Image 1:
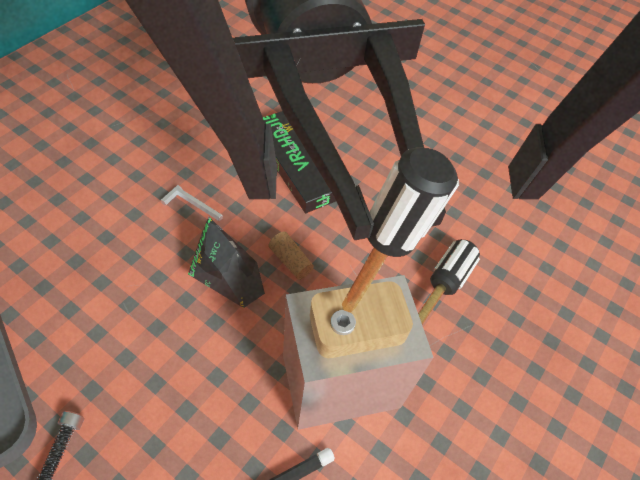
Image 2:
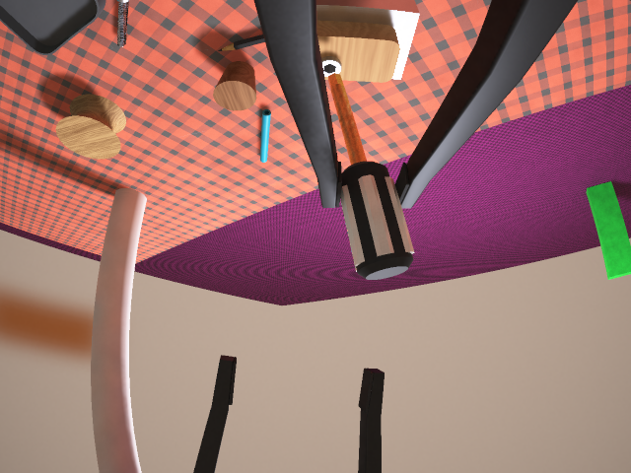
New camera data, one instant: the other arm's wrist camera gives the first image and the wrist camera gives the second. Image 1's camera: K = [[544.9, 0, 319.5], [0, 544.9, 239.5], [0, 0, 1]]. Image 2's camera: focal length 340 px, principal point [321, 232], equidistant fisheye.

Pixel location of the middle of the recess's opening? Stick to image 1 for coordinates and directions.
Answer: [343, 320]
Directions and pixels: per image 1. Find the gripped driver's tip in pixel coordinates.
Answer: [348, 306]
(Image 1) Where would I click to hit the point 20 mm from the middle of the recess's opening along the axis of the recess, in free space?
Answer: [347, 304]
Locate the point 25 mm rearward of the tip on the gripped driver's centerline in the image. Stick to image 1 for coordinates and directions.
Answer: [361, 284]
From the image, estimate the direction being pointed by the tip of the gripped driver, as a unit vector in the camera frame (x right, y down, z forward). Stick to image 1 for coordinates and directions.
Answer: [-0.24, 0.57, 0.78]
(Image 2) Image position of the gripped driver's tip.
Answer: [334, 77]
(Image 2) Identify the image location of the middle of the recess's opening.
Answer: [329, 68]
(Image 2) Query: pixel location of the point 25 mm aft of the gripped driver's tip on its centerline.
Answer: [343, 107]
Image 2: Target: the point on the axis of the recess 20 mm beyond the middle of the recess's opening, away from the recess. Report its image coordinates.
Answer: [330, 91]
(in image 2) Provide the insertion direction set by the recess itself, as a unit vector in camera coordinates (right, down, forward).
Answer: [0.00, -0.93, 0.37]
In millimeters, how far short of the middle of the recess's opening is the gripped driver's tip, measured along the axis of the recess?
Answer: 11 mm
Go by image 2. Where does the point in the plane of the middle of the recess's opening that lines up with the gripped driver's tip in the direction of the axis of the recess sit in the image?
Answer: [333, 65]
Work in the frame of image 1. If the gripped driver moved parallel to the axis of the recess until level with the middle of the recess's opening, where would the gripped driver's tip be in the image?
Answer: [345, 315]
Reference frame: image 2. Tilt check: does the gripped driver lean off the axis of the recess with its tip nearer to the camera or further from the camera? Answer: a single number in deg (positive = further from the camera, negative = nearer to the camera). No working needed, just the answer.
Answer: -1
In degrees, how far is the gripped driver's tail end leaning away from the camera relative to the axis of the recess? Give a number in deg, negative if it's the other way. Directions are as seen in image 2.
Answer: 1
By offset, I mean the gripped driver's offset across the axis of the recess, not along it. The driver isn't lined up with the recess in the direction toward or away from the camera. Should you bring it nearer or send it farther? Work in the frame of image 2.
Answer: Farther
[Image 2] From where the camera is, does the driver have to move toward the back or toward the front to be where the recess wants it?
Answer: back
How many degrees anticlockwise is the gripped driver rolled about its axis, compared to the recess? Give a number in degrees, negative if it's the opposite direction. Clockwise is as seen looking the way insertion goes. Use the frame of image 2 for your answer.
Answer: 2
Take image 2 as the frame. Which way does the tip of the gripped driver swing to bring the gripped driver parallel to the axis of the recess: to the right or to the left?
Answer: Right
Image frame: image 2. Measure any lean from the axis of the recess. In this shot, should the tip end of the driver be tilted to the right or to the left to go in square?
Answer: It should be tilted to the right.
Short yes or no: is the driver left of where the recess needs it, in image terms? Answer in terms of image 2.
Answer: No
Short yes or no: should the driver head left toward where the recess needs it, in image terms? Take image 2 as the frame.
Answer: Yes
